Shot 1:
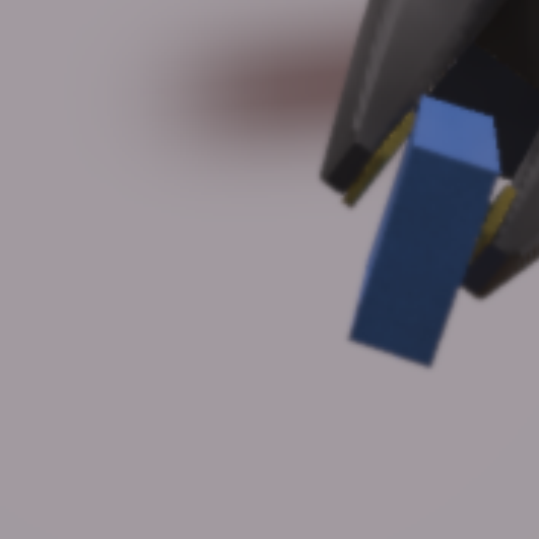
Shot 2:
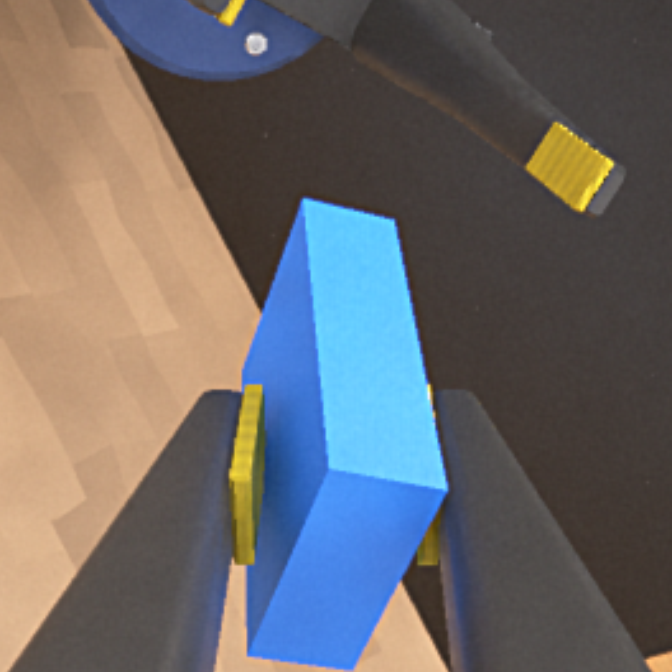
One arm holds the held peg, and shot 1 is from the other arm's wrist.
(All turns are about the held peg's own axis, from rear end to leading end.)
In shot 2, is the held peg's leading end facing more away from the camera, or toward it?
away

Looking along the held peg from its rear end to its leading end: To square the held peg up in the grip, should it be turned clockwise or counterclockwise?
counterclockwise
